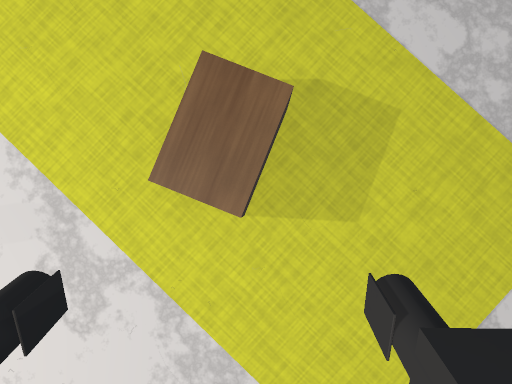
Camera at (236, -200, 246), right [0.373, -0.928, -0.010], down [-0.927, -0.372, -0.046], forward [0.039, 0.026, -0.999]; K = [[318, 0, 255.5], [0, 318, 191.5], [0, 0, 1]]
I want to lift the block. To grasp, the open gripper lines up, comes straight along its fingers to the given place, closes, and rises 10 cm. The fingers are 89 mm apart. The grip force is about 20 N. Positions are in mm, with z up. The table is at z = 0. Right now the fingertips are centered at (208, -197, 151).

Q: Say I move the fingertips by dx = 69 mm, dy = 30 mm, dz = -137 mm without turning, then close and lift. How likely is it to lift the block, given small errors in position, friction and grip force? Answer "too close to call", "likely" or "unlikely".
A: unlikely

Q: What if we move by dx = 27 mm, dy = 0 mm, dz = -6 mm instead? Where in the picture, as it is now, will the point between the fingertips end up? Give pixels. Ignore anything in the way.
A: (249, 206)

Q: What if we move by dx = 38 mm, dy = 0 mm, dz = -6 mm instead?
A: (262, 174)
